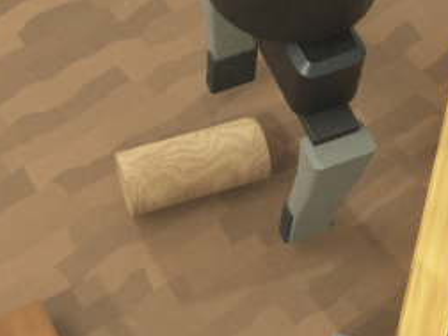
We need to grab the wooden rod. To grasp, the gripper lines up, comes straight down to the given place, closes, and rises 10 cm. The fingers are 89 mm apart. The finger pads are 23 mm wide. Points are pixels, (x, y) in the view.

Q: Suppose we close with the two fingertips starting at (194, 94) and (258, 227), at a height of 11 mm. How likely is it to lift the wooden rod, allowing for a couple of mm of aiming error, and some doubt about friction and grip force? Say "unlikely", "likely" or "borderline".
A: likely
